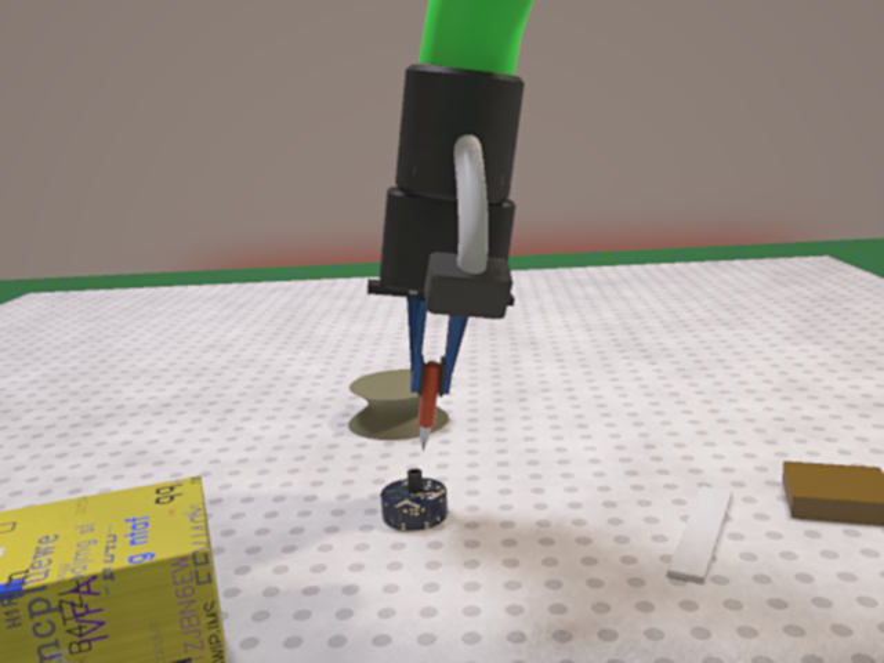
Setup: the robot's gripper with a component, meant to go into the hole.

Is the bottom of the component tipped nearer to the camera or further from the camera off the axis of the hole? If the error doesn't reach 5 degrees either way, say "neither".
neither
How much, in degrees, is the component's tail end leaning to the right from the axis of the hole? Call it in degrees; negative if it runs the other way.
+9
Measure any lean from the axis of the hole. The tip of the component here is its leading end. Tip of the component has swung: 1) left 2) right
1
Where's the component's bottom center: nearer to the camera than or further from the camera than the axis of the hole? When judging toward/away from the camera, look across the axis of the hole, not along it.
further
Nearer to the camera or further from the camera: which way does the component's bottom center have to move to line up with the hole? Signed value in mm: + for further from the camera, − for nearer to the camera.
-10
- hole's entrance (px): (414, 471)
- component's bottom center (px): (423, 451)
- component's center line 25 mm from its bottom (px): (427, 414)
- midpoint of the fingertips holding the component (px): (429, 392)
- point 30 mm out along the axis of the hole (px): (411, 425)
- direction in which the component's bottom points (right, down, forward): [-0.11, 0.95, 0.28]
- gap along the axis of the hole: 8 mm
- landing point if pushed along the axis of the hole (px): (423, 463)
